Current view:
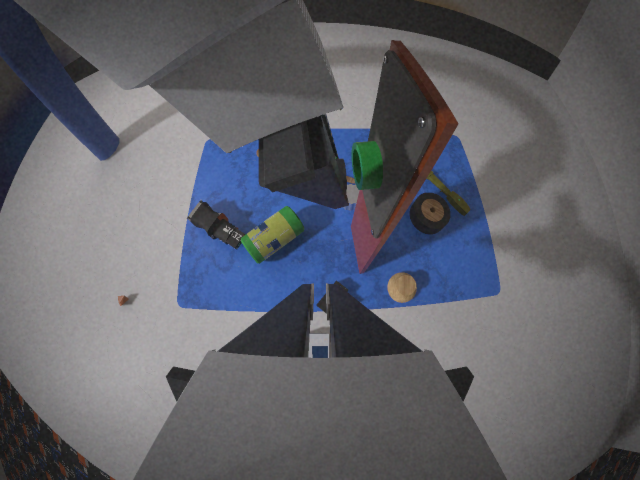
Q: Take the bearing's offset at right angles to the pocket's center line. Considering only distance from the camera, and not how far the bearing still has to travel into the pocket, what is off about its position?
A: It is too close to the camera
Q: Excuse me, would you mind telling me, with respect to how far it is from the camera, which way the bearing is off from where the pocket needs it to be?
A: Too near the camera
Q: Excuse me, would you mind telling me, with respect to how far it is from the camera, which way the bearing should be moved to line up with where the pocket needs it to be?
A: Farther from the camera
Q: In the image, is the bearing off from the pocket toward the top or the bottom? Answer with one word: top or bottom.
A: bottom
